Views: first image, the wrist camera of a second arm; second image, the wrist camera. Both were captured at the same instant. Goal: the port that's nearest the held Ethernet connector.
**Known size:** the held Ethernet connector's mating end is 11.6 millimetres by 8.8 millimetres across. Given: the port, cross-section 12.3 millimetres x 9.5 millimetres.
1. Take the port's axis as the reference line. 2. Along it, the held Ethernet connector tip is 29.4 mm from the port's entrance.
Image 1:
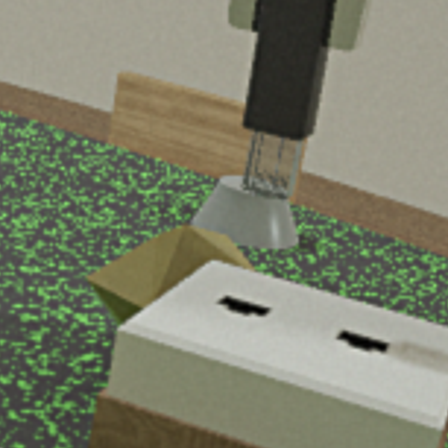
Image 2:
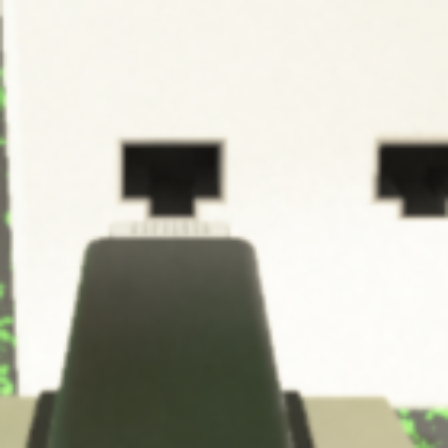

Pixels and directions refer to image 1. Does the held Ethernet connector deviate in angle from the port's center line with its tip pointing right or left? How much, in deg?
0°
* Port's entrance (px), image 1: (244, 306)
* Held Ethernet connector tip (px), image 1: (266, 192)
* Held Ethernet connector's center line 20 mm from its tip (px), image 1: (281, 111)
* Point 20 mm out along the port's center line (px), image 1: (259, 229)
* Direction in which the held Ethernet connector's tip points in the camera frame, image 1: [-0.12, 0.93, 0.33]
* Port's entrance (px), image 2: (171, 171)
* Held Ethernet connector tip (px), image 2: (170, 251)
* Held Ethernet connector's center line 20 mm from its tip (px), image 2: (170, 331)
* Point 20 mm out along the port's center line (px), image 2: (172, 223)
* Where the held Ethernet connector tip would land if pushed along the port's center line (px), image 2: (170, 169)
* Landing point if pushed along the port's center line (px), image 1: (243, 305)
